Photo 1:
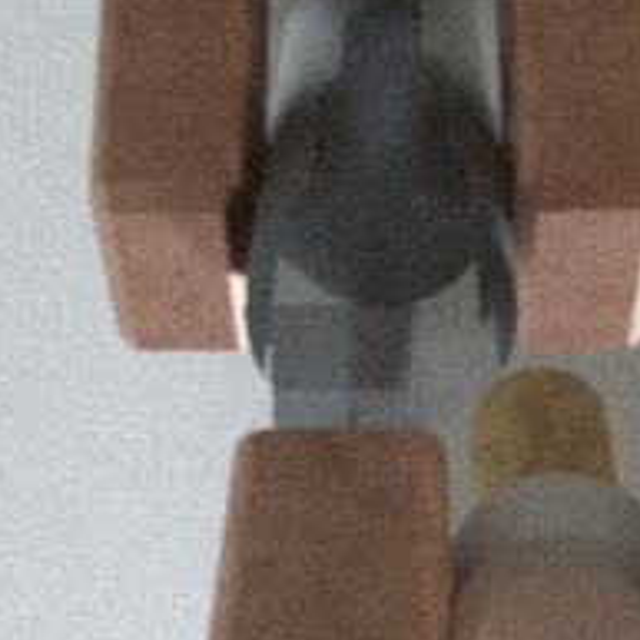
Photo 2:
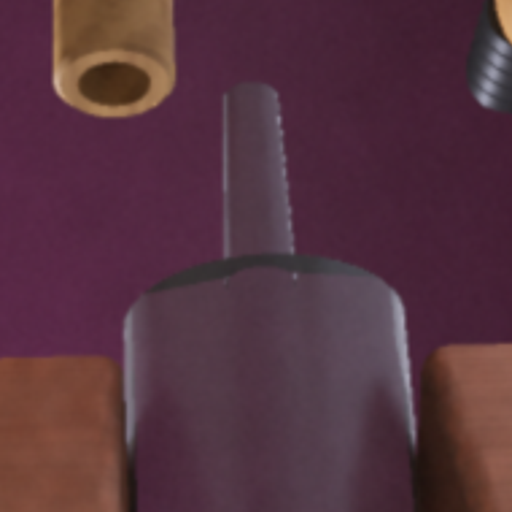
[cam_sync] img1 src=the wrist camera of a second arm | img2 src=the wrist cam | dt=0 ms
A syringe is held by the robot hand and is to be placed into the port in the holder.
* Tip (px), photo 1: [378, 430]
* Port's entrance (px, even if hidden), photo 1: [539, 430]
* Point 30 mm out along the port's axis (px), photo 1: [515, 240]
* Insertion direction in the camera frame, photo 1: [0.01, 0.46, -0.89]
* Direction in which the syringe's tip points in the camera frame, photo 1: [0.01, 0.46, -0.89]
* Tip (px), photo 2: [250, 98]
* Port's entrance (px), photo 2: [114, 84]
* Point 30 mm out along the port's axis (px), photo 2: [123, 496]
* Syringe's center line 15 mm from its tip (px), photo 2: [261, 294]
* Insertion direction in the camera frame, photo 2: [-0.03, -0.90, 0.43]
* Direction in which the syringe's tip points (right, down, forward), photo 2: [-0.03, -0.90, 0.43]
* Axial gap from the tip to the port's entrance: 1.1 mm
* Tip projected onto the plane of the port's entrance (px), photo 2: [249, 84]
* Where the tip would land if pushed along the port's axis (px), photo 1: [378, 439]
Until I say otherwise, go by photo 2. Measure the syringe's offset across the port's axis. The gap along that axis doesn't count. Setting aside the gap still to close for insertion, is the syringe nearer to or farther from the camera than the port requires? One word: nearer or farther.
farther
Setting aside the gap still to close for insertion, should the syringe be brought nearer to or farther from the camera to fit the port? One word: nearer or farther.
nearer
